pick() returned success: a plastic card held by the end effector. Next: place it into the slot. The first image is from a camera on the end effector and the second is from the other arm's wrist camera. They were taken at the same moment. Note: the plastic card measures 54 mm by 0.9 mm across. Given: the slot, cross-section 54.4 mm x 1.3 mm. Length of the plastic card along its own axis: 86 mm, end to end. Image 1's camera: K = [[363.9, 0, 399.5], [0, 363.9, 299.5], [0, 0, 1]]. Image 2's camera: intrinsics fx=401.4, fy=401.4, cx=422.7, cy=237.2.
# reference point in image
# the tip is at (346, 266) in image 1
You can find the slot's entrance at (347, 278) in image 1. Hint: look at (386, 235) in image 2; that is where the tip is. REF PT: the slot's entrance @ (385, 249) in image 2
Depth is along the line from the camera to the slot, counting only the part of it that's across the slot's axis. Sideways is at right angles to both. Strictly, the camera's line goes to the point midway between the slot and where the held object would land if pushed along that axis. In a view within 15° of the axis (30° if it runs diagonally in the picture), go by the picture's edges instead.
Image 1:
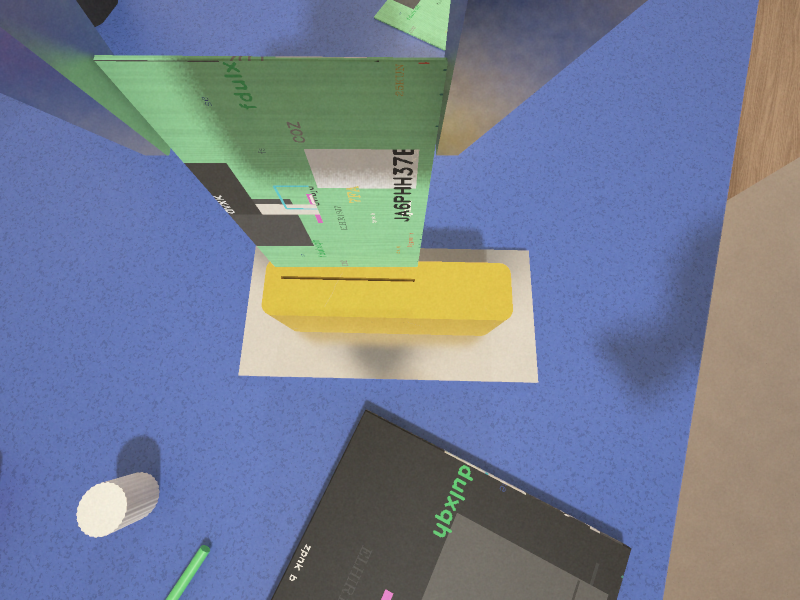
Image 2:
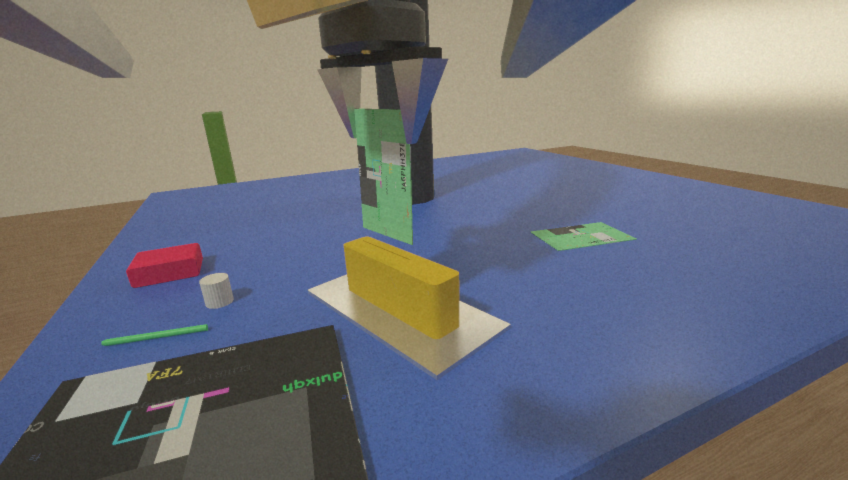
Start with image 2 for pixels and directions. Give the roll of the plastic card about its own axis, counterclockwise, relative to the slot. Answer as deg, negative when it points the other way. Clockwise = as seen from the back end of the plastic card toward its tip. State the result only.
+1

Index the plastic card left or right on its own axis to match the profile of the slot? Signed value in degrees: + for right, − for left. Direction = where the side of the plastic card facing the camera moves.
-1
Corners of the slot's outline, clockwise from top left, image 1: (283, 275), (412, 278), (412, 281), (283, 278)
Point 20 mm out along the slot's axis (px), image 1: (339, 261)
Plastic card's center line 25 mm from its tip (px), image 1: (335, 236)
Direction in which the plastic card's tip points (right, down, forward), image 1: [-0.01, 0.28, 0.96]
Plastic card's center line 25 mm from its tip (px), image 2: (384, 201)
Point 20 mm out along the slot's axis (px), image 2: (383, 223)
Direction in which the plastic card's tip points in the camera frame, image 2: [0.02, 0.94, 0.35]
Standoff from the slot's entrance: 10.4 mm
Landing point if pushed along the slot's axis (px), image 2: (387, 249)
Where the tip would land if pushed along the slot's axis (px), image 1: (350, 274)
